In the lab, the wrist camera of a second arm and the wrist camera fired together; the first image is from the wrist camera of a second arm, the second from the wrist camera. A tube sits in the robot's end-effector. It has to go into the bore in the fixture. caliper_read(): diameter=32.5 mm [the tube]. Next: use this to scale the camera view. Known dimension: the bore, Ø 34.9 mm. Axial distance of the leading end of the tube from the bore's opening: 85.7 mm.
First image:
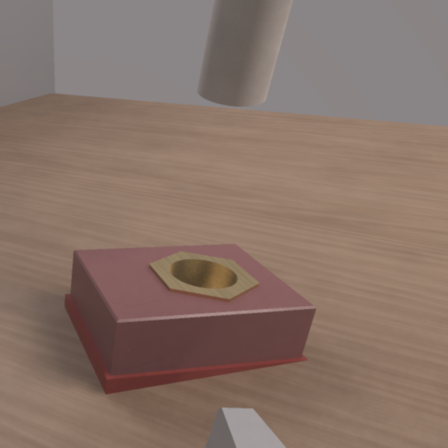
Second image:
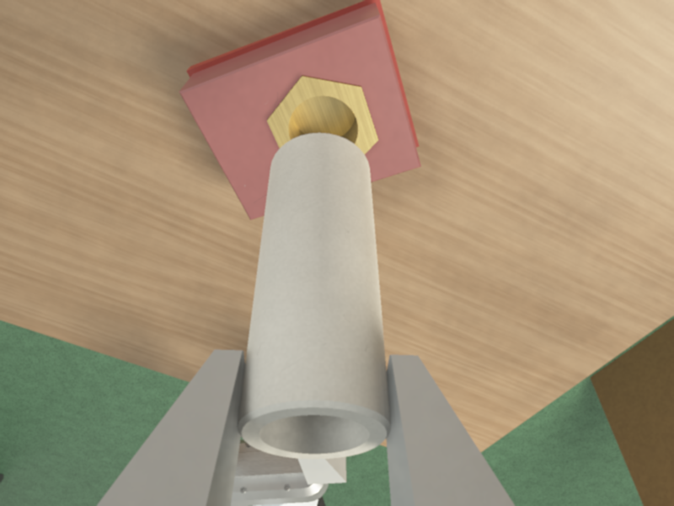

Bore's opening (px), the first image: [203, 273]
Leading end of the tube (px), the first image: [231, 93]
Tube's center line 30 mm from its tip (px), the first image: [246, 26]
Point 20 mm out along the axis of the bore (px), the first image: [210, 237]
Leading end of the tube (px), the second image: [320, 174]
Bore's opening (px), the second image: [323, 130]
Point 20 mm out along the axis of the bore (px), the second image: [322, 147]
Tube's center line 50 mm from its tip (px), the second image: [317, 301]
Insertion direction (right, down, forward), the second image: [-0.01, -0.60, 0.80]
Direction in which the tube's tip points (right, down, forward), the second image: [-0.01, -0.76, 0.65]
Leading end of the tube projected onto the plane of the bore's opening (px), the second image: [324, 88]
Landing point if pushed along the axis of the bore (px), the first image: [200, 257]

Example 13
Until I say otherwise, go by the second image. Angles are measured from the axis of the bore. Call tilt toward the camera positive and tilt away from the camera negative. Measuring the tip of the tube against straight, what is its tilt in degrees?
+12.3°

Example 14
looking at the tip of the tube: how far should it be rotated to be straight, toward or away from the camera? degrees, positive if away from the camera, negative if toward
+12.3°

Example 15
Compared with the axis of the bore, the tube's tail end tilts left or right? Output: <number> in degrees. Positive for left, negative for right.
-0.9

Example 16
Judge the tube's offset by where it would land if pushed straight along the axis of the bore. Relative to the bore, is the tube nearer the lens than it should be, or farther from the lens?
Nearer

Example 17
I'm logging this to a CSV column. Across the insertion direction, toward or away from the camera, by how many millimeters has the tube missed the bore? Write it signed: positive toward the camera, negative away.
20.7
